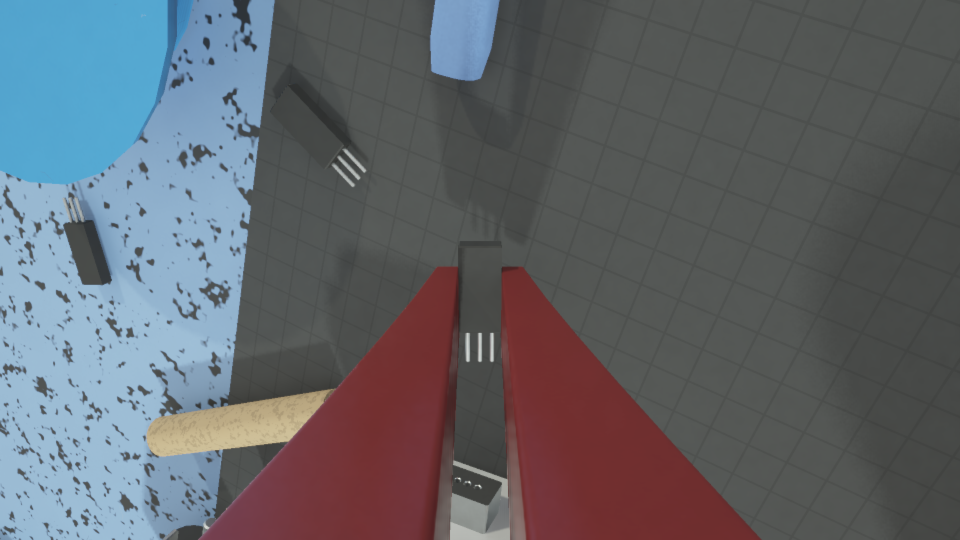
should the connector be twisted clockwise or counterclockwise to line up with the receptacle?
clockwise
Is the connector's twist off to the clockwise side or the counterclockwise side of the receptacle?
counterclockwise
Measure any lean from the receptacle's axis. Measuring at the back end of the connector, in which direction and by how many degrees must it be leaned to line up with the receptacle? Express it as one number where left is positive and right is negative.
-5°
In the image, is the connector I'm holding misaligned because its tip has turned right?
Yes
